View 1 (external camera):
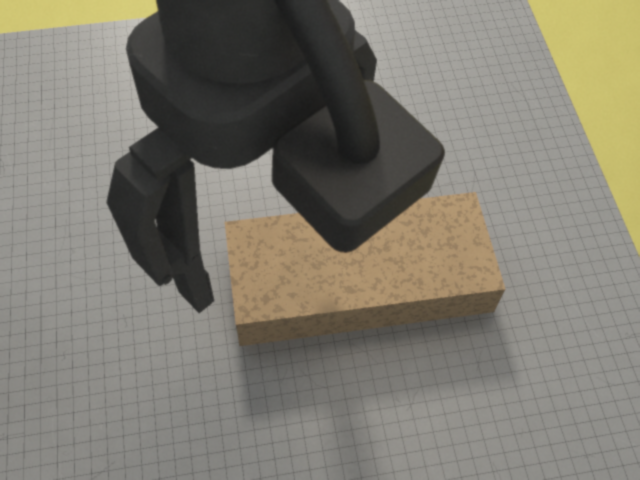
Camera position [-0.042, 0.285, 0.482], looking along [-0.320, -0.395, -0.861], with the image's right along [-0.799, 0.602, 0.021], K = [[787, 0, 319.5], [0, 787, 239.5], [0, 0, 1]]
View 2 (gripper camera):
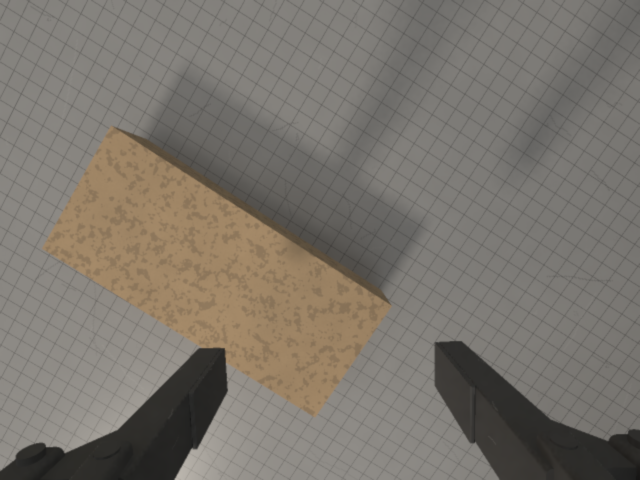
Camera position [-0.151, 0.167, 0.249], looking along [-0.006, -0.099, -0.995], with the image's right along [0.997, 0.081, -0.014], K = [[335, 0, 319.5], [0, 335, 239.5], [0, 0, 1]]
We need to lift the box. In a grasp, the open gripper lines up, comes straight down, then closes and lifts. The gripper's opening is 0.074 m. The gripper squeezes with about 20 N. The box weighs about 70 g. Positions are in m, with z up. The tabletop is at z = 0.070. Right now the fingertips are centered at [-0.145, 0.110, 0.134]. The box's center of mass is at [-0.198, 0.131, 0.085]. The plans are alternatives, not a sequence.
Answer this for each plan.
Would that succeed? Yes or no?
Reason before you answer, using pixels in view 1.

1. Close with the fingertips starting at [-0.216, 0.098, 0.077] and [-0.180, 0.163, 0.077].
Open fingertips: [349, 219] and [370, 330]
Their height above the table: 0.007 m
Way in: clear.
The fingers overlap it by 0.023 m from their tips.
Width at the pads: 0.064 m
Once gripped, the pads press on it head-on.
Weight: about 70 g
Center of mass: [360, 267], 0.000 m horizontally from the middle of where it's gripped
The pads can hold that.
Answer: Yes

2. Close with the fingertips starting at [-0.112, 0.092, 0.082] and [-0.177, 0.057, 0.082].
Open fingertips: [199, 300] and [257, 200]
Their height above the table: 0.012 m
Way in: clear.
The fingers overlap it by 0.017 m from their tips.
They meet a corner or a slope.
That's too steep for friction to hold.
Answer: No

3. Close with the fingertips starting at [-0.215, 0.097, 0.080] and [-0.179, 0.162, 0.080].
Open fingertips: [347, 217] and [368, 328]
Their height above the table: 0.010 m
Way in: clear.
The fingers overlap it by 0.020 m from their tips.
Width at the pads: 0.064 m
Once gripped, the pads press on it head-on.
Weight: about 70 g
Center of mass: [360, 267], 0.001 m horizontally from the middle of where it's gripped
The pads can hold that.
Answer: Yes
